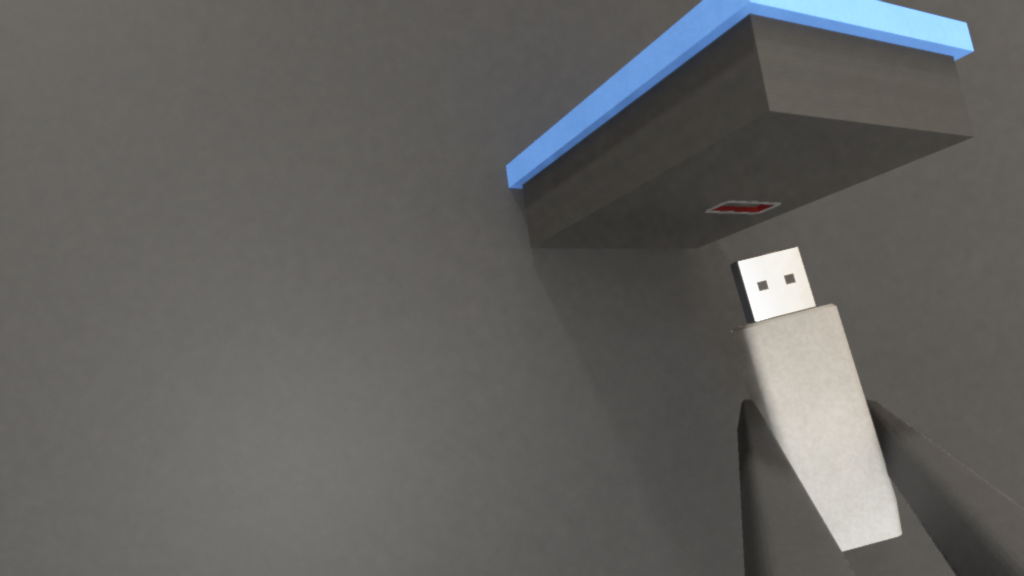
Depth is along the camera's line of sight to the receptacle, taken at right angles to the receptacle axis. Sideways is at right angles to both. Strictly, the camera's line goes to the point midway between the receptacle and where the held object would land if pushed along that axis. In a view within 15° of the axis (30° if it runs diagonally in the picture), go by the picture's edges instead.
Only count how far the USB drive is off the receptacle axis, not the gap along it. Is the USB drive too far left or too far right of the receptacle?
right

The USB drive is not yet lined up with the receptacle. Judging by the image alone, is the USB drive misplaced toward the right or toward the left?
Toward the right

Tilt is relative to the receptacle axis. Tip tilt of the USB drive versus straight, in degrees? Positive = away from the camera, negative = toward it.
-5.5°

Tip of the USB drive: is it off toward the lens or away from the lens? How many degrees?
Toward the lens, 5.5°

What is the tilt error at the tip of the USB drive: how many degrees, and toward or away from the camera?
5.5° toward the camera

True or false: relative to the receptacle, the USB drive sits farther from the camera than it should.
True

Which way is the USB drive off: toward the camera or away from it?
Away from the camera, 4 mm.

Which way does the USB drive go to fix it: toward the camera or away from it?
Toward the camera, 4 mm.

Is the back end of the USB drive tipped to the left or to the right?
right

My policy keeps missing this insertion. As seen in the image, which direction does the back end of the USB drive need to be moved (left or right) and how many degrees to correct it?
Left, 5.3 degrees
